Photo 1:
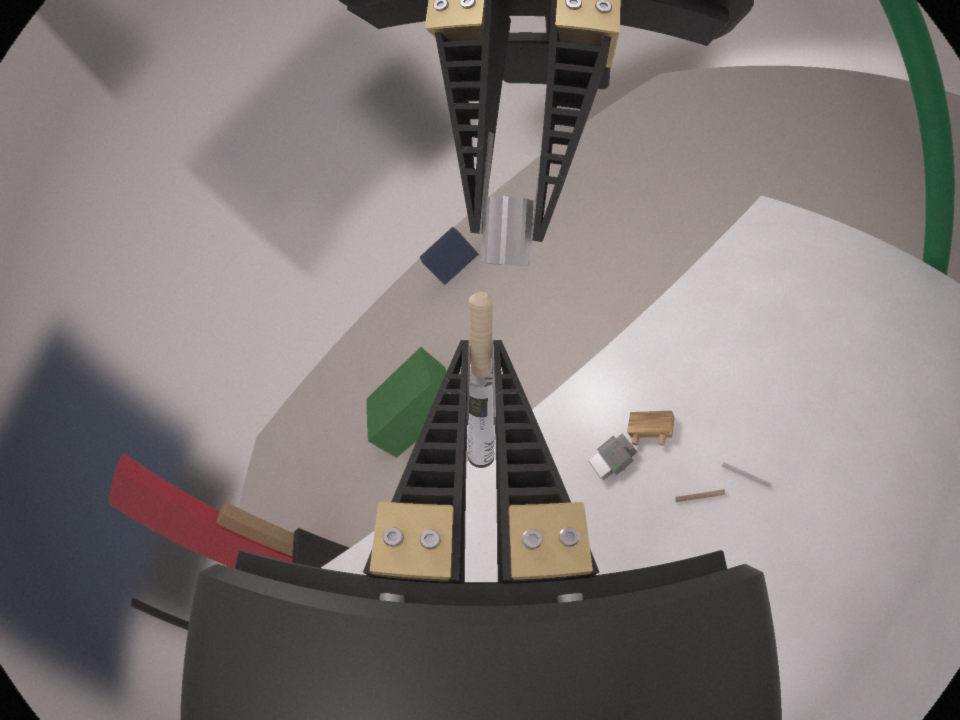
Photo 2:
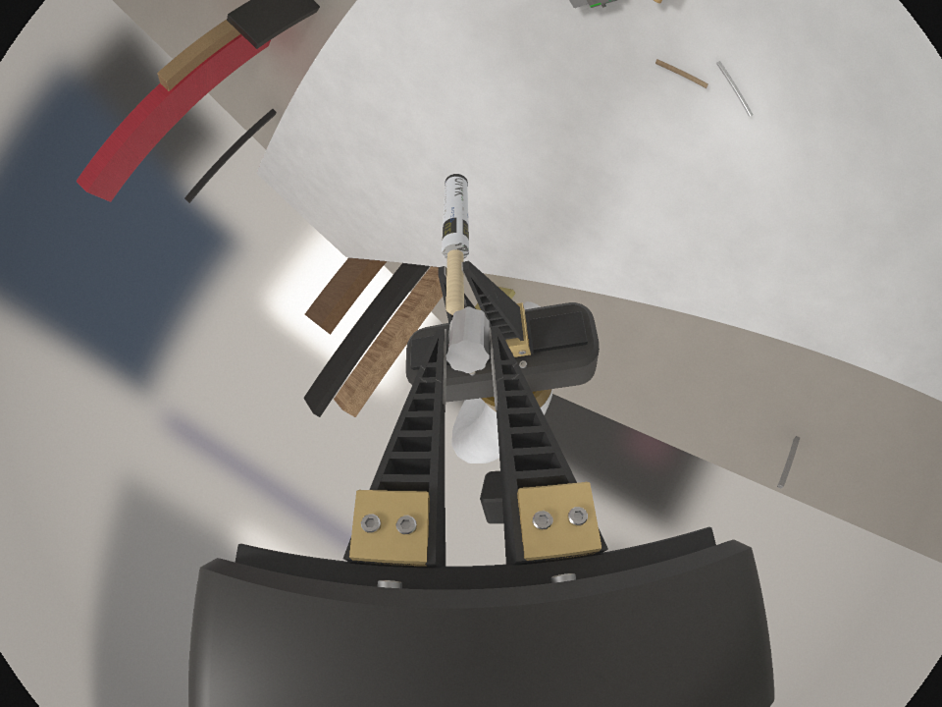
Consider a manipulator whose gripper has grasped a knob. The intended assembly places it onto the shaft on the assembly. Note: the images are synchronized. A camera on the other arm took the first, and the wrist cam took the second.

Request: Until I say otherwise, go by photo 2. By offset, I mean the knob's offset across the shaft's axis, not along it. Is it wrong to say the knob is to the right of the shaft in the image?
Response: No

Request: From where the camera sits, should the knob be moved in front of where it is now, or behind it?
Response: behind

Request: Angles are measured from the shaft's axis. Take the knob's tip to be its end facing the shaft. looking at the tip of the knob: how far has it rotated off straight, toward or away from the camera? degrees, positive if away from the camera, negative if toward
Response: +22.2°

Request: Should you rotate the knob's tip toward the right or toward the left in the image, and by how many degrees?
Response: Toward the left, 4.0°

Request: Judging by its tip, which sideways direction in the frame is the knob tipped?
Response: Right
